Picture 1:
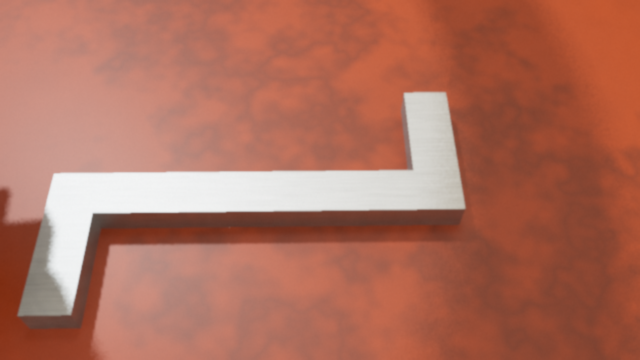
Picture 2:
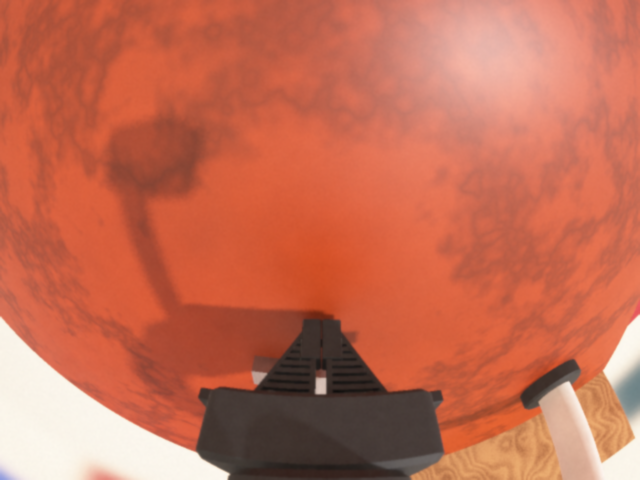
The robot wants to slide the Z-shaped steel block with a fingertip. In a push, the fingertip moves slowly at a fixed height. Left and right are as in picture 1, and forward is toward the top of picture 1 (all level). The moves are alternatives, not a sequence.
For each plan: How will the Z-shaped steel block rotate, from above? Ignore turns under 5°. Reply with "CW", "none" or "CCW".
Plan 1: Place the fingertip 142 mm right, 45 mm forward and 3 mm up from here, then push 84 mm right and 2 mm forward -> CW
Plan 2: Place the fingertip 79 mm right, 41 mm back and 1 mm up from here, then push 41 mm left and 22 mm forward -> CW
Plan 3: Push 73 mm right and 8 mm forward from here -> none
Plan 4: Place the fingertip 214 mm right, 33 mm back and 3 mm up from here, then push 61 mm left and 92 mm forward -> CCW
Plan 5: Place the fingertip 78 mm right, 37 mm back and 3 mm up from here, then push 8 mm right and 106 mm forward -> CW
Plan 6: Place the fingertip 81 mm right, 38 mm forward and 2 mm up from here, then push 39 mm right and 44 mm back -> CCW
